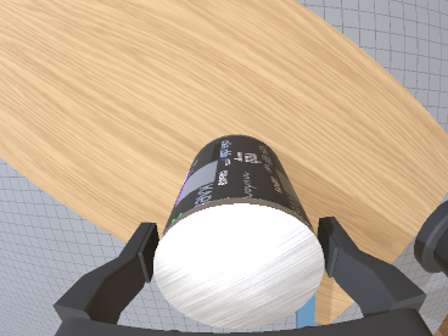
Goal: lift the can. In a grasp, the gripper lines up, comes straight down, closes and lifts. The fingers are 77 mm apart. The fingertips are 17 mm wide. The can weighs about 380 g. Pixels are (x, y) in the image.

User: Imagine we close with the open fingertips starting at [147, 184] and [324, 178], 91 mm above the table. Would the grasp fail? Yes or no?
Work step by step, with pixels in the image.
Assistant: Way in: clear.
The fingers overlap it by 19 mm from their tips.
They meet a corner or a slope.
That's too steep for friction to hold.
Answer: Yes
